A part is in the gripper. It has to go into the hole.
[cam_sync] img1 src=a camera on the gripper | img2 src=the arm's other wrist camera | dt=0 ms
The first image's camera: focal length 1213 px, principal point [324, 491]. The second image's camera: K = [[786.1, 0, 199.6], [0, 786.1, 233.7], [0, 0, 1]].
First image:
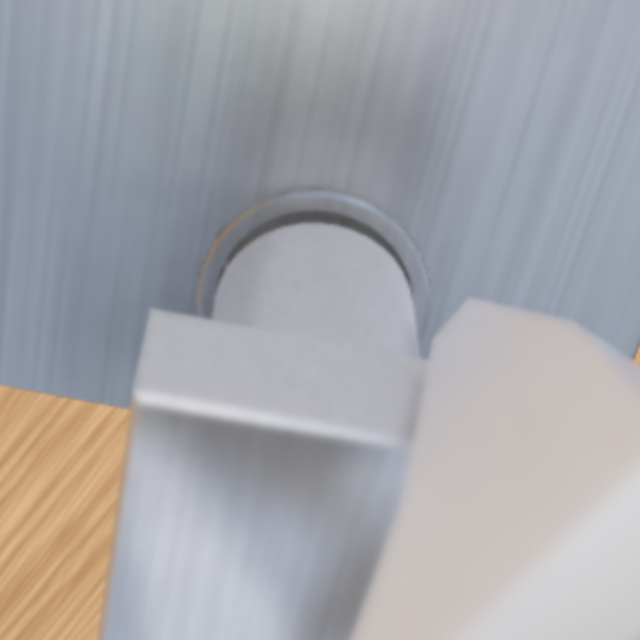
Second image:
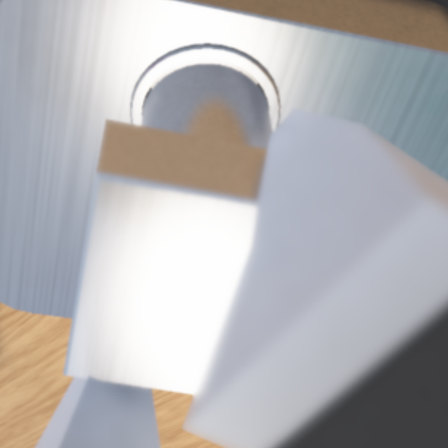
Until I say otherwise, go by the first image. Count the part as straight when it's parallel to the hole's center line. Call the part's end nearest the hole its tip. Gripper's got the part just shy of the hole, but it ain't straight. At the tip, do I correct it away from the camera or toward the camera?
Away
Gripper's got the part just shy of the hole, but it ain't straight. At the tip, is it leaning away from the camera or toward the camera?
Toward
